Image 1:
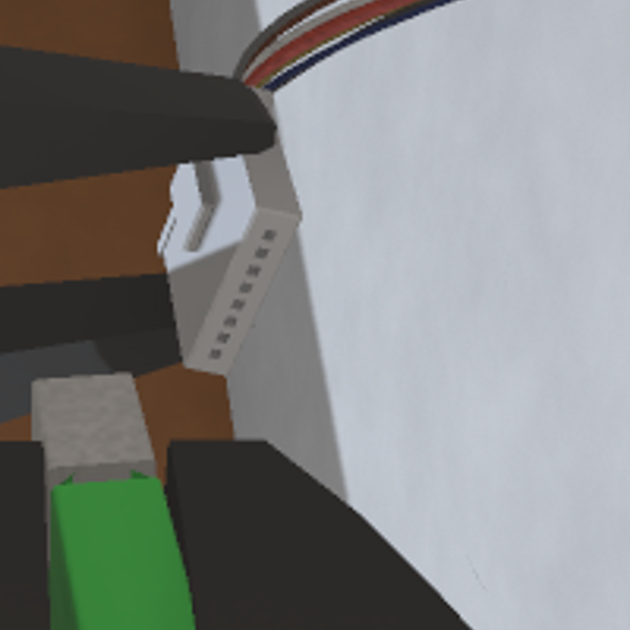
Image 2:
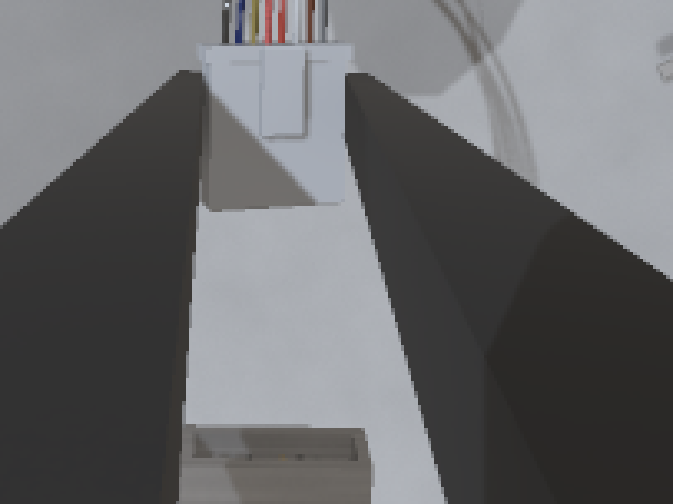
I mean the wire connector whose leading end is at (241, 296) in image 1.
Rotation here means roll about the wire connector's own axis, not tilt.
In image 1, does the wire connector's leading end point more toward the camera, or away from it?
toward
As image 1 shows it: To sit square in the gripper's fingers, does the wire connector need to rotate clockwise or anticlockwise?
anticlockwise
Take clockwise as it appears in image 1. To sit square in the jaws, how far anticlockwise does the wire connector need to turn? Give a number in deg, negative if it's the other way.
15.7
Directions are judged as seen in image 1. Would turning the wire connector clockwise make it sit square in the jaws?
no
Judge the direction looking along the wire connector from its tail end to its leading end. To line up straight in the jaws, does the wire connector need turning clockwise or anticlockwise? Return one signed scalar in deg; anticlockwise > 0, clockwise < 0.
-15.7
